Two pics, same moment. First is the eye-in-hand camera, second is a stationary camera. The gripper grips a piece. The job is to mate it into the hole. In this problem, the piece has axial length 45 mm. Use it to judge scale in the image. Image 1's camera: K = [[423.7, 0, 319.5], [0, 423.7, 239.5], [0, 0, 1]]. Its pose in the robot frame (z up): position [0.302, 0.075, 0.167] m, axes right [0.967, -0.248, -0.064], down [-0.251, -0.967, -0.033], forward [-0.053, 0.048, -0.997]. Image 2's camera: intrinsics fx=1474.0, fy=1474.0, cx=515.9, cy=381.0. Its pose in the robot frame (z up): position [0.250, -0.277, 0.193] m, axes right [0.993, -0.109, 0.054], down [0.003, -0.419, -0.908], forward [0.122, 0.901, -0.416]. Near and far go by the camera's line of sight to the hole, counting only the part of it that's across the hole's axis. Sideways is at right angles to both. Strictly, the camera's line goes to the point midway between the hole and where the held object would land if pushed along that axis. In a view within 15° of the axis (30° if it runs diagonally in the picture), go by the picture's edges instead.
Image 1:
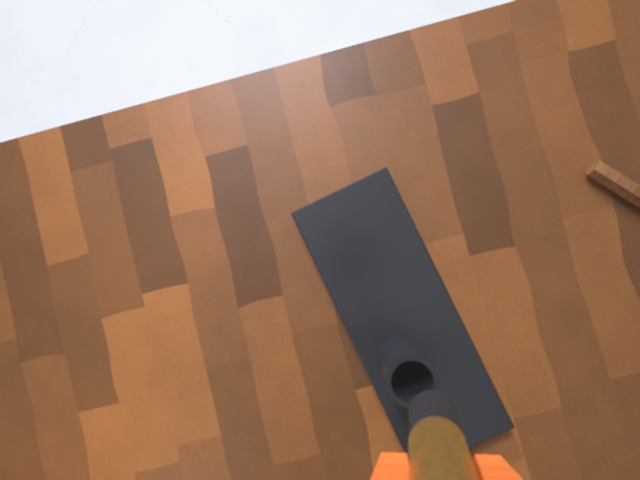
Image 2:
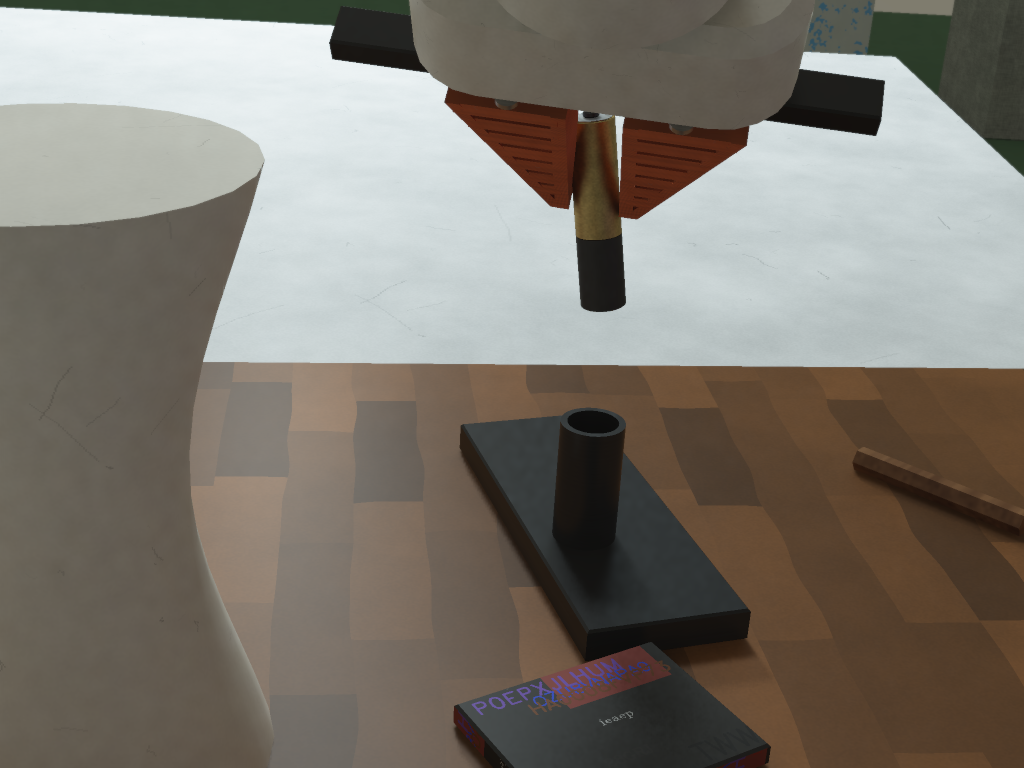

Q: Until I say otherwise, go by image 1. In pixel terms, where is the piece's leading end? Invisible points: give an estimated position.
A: x=432, y=413
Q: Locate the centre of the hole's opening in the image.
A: x=412, y=381
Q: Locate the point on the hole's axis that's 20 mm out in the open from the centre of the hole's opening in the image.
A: x=424, y=406
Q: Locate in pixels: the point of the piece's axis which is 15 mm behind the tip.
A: x=436, y=440
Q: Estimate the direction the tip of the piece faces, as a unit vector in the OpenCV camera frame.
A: [0.20, 0.05, 0.98]
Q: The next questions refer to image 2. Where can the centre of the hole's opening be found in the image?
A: x=593, y=421
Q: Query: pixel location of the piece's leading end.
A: x=603, y=305
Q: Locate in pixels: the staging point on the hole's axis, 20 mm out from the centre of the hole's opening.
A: x=599, y=344
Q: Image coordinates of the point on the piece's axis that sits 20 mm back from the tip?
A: x=598, y=221
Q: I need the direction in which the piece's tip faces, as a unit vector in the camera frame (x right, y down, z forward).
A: [0.08, 0.92, 0.38]
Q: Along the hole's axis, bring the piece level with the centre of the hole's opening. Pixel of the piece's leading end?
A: x=593, y=418
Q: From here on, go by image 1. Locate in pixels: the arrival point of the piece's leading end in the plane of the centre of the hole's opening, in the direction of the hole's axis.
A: x=412, y=375
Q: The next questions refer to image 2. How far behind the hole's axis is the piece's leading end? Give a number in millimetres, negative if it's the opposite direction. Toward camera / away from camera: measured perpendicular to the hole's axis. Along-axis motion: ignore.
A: 1.7
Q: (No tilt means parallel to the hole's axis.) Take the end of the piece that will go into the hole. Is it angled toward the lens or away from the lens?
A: Toward the lens
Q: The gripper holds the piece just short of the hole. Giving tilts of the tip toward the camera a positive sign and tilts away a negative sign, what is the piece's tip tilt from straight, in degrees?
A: +1.7°
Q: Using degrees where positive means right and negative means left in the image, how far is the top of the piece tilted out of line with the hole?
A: -8.1°
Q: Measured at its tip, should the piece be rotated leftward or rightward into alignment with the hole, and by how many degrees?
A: Leftward, 8.1°
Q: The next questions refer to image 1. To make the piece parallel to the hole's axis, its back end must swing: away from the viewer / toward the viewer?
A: away
